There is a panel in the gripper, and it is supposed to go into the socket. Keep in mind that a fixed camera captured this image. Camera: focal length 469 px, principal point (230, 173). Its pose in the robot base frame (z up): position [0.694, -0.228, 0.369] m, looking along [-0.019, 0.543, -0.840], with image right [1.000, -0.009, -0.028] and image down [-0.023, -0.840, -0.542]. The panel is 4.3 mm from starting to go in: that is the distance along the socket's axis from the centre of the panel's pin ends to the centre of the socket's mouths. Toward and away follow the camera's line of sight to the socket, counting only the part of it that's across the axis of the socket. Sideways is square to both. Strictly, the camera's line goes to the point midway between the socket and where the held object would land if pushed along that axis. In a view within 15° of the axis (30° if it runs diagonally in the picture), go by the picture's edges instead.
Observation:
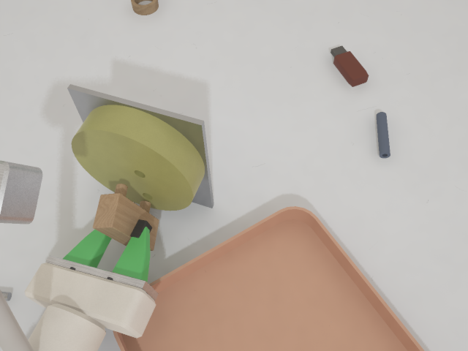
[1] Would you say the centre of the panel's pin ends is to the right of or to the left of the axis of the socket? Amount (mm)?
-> 3 mm left
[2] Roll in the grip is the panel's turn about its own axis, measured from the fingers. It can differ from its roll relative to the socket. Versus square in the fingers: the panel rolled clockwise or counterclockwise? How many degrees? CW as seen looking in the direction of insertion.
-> 3 degrees counterclockwise
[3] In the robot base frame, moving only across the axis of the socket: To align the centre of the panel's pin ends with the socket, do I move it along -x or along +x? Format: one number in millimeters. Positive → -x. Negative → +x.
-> -8
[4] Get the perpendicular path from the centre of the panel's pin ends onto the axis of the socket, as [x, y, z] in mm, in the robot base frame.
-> [7.8, -3.0, 10.9]
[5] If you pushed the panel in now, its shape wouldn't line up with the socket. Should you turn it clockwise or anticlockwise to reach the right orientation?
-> Turn it clockwise.
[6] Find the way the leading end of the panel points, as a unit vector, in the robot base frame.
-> [0.12, 0.99, 0.12]
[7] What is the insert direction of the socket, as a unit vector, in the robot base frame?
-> [0.36, 0.93, 0.00]
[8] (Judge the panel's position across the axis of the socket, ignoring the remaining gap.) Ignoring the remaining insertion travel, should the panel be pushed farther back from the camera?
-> No.
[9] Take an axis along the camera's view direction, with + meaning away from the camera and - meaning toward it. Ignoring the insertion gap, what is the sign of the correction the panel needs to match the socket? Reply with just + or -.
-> -
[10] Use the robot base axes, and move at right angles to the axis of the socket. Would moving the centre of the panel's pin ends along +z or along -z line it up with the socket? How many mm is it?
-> 11 mm +z
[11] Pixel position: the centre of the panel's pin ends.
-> (134, 194)
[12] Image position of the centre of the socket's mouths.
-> (143, 185)
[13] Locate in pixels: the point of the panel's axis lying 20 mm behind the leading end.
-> (129, 218)
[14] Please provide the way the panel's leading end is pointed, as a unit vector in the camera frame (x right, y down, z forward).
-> [0.11, -0.90, 0.43]
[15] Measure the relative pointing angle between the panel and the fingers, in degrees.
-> 16
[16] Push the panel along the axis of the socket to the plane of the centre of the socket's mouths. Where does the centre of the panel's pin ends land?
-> (136, 189)
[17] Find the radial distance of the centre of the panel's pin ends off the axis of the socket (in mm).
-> 14
